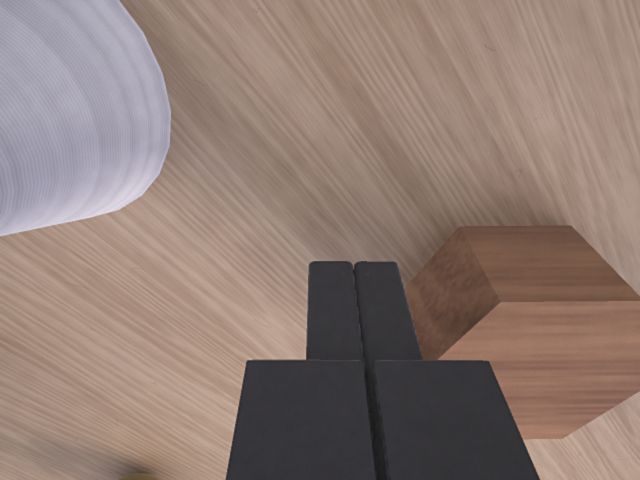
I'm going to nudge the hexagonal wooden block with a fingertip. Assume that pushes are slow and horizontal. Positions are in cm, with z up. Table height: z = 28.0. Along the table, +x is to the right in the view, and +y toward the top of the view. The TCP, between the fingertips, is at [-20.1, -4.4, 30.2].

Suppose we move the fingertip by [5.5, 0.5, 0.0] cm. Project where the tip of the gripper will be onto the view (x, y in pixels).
[552, 270]

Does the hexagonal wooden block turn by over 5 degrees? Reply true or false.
true
